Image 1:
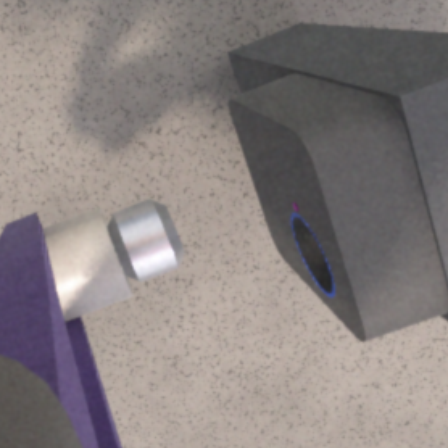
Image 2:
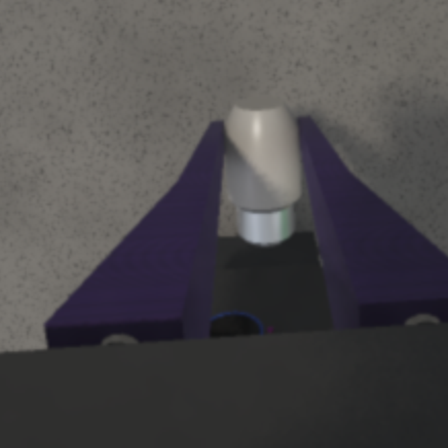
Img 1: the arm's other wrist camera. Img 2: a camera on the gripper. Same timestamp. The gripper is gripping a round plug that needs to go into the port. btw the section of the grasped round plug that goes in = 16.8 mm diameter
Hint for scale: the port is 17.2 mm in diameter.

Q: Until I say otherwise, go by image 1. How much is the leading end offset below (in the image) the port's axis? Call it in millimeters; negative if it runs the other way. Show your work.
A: Leading end at [174, 229], port at [312, 254]
Gap along the axis ≈ 24.3 mm
Pushed straight in, it lands at [278, 190]
Its miss has a component of 72.1 px toward the top of the picture
Scale that way ≈ 4.74 px/mm
Offset = 72.1 / 4.74 = 15.2 mm
Final answer: -15.2
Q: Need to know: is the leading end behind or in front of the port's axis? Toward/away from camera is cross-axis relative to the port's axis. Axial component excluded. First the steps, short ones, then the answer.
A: Image 1: leading end at [174, 229], port at [312, 254]
Image 2: leading end at [266, 235], port at [230, 333]
Let g be the gap along the axis, d the offset away from image 1's camera, and s the offset downward in image 1
s ≈ -15.2 mm
In image 1 it looks 24.5 mm out along the axis: 0.97 g + 0.23 d + 0.01 s = 24.5
In image 2 it looks 25.0 mm out along the axis: 0.79 g + 0.57 d - 0.22 s = 25.0
Solving: g = 24.4 mm, d = 4.1 mm
Final answer: Behind
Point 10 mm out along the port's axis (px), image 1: [266, 271]
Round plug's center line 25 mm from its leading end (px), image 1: [71, 267]
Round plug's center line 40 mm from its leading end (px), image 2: [260, 106]
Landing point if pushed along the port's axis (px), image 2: [270, 307]
